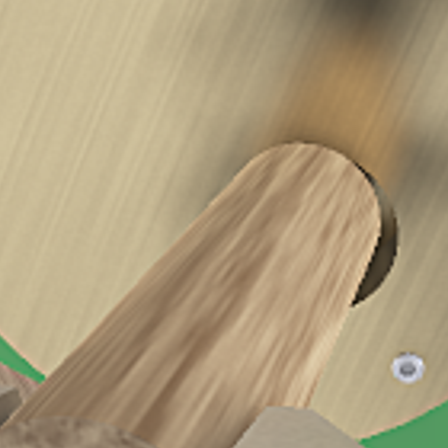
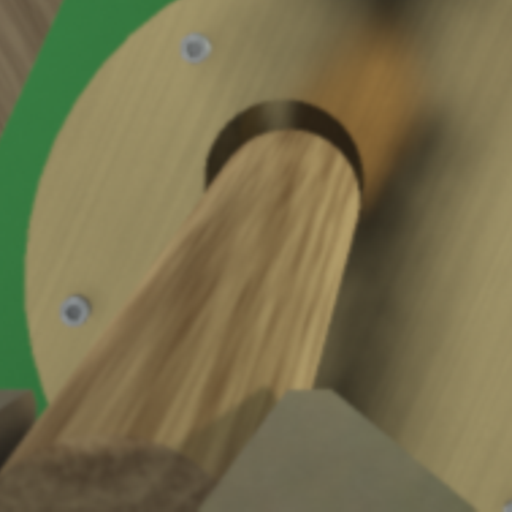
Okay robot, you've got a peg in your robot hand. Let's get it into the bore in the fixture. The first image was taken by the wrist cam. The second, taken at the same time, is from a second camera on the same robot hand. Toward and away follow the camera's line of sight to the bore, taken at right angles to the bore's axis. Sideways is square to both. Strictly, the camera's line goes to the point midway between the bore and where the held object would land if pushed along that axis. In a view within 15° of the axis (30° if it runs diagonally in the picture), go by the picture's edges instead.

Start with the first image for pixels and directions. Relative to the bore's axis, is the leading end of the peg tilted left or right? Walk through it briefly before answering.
Leading end at (303, 217)
50 mm back along its center line: (215, 353)
If it were straight, that would be at (234, 354)
The difference has a component of 17.9 px left
At about 10.07 px/mm, that's 17.9 / 10.07 = 1.8 mm
Its rear end leans asin(1.8 / 50) = 2° that way, so its leading end points right
=> right

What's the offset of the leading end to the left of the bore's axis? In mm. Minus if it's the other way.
2.0

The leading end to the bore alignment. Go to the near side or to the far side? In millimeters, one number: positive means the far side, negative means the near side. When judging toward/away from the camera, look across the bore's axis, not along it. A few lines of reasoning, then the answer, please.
The first image: leading end at (303, 217), bore at (311, 233)
The second image: leading end at (287, 201), bore at (283, 179)
Let g be the gap along the axis, d the offset away from the first image's camera, and s the offset to the right in the first image
s ≈ -2.0 mm
In the first image it looks -1.6 mm out along the axis: 0.32 g + 0.95 d + 0.02 s = -1.6
In the second image it looks 2.2 mm out along the axis: 0.32 g - 0.94 d + 0.13 s = 2.2
Solving: g = 1.4 mm, d = -2.1 mm
=> 2.1
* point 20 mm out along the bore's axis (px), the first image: (290, 280)
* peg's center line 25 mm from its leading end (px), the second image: (258, 261)
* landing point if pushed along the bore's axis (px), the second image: (289, 198)
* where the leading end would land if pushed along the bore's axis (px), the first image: (305, 214)

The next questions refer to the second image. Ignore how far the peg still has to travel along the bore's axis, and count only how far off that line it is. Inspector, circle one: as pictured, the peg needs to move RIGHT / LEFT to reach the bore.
Left

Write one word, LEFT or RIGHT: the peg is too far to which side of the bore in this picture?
RIGHT

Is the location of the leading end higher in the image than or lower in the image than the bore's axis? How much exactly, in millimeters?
2.8 mm lower

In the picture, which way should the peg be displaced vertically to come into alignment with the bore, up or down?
Up
